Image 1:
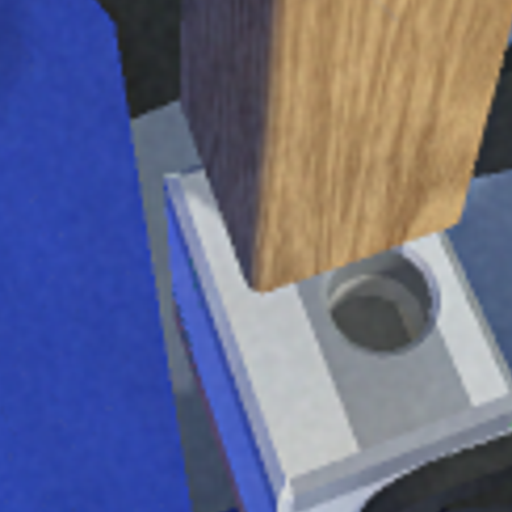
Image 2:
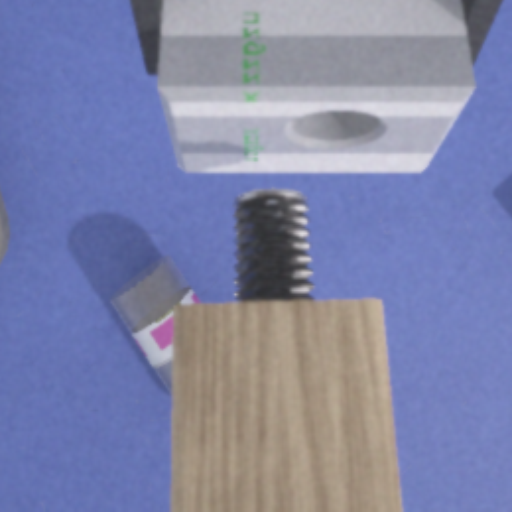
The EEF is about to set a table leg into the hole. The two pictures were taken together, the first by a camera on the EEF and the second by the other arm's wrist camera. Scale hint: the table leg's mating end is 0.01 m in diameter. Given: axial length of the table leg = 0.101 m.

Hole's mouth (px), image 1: (380, 295)
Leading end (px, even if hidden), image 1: (310, 213)
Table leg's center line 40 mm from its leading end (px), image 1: (334, 26)
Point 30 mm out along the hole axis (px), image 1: (403, 171)
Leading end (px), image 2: (270, 199)
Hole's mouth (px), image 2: (335, 130)
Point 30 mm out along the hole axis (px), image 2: (352, 394)
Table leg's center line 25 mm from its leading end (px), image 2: (279, 421)
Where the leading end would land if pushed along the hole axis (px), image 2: (269, 145)
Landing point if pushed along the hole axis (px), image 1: (307, 242)
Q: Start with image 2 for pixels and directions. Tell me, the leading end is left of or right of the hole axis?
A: Left
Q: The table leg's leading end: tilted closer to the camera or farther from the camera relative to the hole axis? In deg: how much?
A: 0°
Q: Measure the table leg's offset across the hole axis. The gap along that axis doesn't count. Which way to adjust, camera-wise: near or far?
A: Near.
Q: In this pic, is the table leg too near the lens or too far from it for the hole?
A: Too far
